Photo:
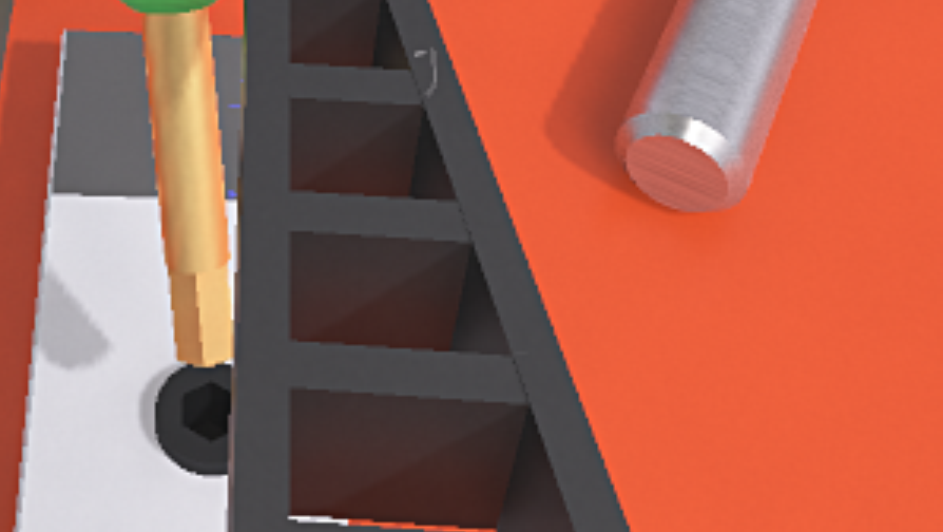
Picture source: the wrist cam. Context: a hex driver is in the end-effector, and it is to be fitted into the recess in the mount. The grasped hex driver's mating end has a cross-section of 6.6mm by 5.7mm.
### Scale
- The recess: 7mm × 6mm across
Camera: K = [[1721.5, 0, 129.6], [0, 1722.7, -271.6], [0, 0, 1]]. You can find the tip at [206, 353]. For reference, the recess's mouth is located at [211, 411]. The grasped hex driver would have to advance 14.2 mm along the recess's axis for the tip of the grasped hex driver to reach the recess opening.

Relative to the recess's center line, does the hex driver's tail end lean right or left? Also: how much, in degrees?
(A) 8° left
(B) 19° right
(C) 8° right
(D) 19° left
A
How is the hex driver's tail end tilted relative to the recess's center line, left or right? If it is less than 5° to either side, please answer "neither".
Left
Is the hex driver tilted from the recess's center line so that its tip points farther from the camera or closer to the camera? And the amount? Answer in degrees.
Closer, 30°
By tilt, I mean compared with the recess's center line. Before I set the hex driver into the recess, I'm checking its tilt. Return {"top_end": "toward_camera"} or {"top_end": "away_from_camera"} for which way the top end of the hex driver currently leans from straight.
{"top_end": "away_from_camera"}
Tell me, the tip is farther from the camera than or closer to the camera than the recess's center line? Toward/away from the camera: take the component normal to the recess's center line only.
Closer
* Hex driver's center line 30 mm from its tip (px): [179, 64]
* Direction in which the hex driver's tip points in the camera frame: [0.09, 0.99, 0.13]
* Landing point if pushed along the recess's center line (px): [202, 430]
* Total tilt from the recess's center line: 30°
